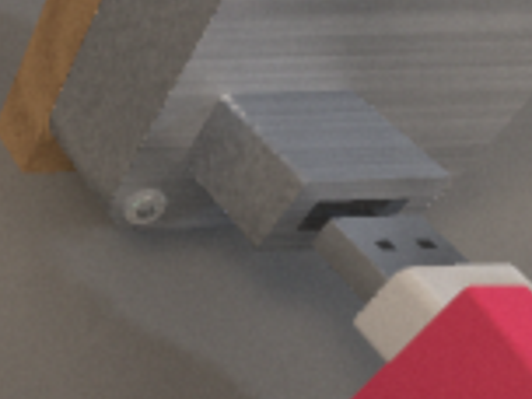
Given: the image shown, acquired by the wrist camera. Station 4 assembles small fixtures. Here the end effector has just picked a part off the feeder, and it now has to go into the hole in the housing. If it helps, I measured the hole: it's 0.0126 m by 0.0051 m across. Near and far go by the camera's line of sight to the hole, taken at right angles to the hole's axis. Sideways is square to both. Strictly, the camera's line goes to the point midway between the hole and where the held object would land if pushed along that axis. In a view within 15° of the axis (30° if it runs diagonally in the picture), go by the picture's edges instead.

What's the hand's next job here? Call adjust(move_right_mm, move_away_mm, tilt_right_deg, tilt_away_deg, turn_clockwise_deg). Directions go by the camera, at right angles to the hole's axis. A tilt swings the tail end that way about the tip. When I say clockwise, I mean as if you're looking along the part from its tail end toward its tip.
adjust(0.1, 0.1, 0, 0, 0)
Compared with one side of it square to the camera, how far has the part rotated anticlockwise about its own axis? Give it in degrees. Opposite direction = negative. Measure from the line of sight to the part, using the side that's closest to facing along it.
35
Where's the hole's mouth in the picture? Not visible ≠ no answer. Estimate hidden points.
(351,215)
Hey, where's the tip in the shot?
(363,228)
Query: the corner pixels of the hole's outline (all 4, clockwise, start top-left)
(317,201), (411,198), (384,228), (294,231)
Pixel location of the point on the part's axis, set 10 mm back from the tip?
(416,282)
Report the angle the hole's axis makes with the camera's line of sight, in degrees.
57°
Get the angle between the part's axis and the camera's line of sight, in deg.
57°
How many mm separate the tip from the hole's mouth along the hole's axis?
2.7 mm
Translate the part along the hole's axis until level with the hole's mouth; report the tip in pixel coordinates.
(350,215)
